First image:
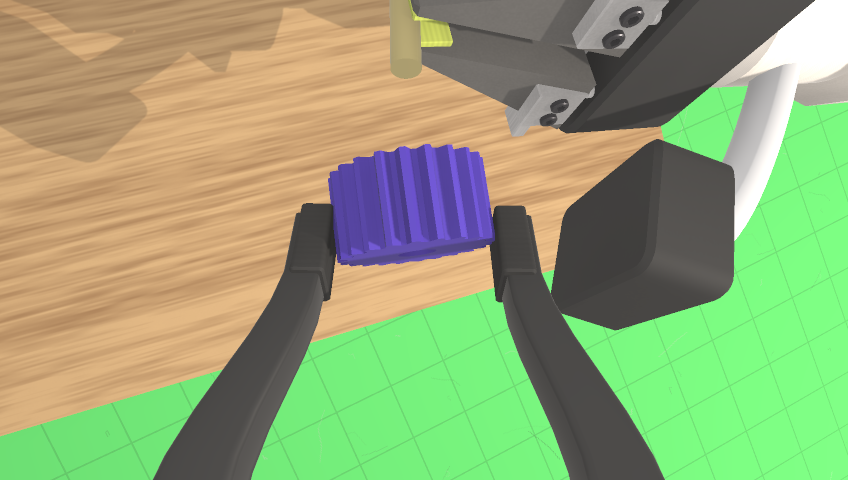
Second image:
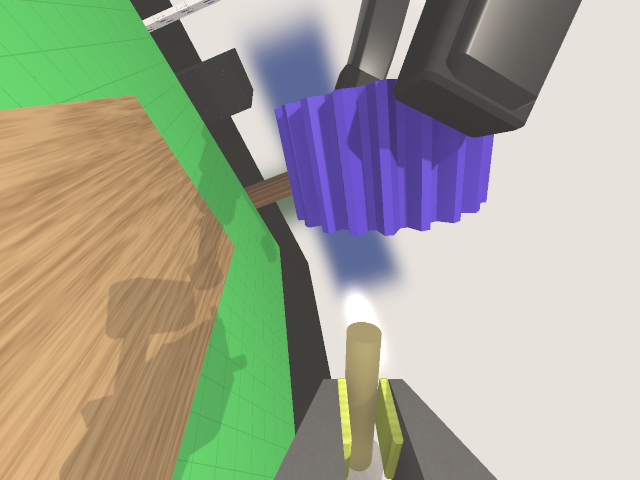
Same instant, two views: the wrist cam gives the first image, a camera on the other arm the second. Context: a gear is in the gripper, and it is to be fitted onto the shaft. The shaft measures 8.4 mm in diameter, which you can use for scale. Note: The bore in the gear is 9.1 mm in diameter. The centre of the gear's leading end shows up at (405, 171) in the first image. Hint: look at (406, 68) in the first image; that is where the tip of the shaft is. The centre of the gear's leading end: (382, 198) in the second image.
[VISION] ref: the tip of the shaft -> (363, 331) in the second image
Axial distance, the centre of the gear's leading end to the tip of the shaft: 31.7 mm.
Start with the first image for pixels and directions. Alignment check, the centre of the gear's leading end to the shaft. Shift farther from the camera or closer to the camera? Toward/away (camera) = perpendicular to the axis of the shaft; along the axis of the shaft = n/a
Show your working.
The first image: leading end at (405, 171), shaft at (406, 68)
The second image: leading end at (382, 198), shaft at (363, 331)
Let g be the gap along the axis, d the offset away from the first image's camera, and s the offset to the right in the first image
s ≈ -0.6 mm
In the first image it looks 23.3 mm out along the axis: 0.79 g + 0.62 d = 23.3
In the second image it looks 2.3 mm across the axis (right is positive): -0.92 d + 0.39 s = 2.3
Solving: g = 31.7 mm, d = -2.8 mm
=> Farther
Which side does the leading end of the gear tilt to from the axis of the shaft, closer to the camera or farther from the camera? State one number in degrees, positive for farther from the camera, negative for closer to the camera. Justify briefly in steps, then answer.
Leading end at (405, 171)
10 mm back along its center line: (411, 212)
If it were straight, that would be at (406, 210)
The difference has a component of 3.1 px farther from the camera
At about 1.66 px/mm, that's 3.1 / 1.66 = 1.9 mm
Its rear end leans asin(1.9 / 10) = 11° that way, so its leading end points closer to the camera
=> -11
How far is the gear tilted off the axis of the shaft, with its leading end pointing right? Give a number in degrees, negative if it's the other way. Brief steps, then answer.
Leading end at (405, 171)
10 mm back along its center line: (411, 212)
If it were straight, that would be at (406, 210)
The difference has a component of 4.8 px right
At about 4.27 px/mm, that's 4.8 / 4.27 = 1.1 mm
Its rear end leans asin(1.1 / 10) = 6° that way, so its leading end points left
=> -6
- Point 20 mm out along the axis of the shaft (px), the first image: (407, 134)
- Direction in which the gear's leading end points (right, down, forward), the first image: [-0.14, -0.98, 0.15]
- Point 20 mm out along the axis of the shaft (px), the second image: (368, 253)
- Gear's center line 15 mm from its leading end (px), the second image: (377, 121)
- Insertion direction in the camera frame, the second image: [0.00, 0.96, 0.28]
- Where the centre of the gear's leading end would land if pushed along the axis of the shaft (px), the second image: (373, 328)
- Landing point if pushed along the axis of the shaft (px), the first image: (403, 61)
